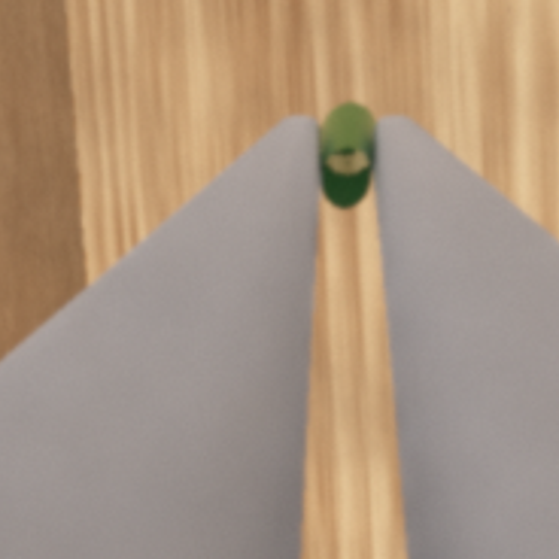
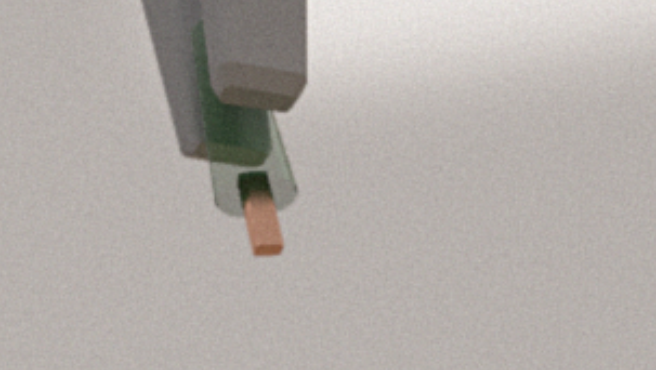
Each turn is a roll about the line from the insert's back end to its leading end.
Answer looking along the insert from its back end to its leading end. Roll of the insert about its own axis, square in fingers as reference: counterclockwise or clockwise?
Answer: Clockwise
